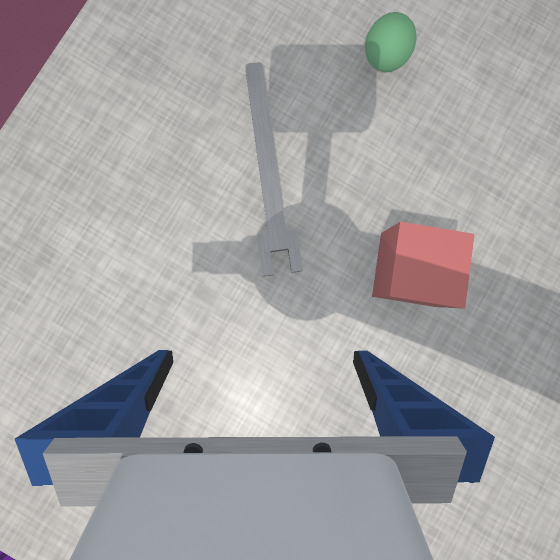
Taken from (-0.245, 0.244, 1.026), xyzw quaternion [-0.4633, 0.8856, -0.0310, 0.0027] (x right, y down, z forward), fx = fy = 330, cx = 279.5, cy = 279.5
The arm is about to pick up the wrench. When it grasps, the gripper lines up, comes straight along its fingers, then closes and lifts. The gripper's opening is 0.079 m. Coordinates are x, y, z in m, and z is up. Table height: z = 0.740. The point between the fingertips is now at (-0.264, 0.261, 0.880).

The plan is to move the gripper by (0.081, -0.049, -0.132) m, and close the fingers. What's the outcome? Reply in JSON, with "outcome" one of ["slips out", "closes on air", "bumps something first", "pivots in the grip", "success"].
{"outcome": "success"}

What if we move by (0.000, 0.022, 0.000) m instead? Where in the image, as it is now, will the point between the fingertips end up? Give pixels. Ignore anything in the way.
(221, 386)

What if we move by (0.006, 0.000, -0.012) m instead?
(257, 341)

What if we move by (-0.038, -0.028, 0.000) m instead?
(365, 390)

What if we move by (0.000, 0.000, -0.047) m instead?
(265, 342)

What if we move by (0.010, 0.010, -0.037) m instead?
(240, 341)

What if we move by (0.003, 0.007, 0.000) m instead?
(246, 359)

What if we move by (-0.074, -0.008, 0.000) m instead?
(375, 487)

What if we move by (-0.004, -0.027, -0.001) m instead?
(320, 328)
